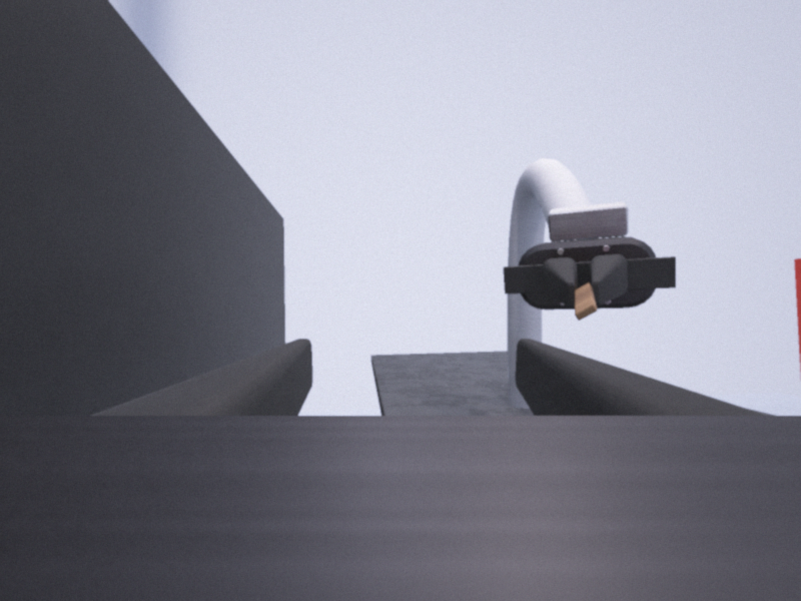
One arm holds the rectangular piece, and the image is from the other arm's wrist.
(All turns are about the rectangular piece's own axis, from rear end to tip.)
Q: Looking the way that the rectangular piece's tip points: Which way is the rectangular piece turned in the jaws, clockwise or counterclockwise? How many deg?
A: clockwise, 29°
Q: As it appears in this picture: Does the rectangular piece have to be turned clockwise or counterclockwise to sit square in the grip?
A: clockwise
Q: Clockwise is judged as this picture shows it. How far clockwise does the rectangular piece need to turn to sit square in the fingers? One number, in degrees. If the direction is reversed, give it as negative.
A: 29
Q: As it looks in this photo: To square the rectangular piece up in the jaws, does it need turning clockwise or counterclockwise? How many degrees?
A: clockwise, 29°
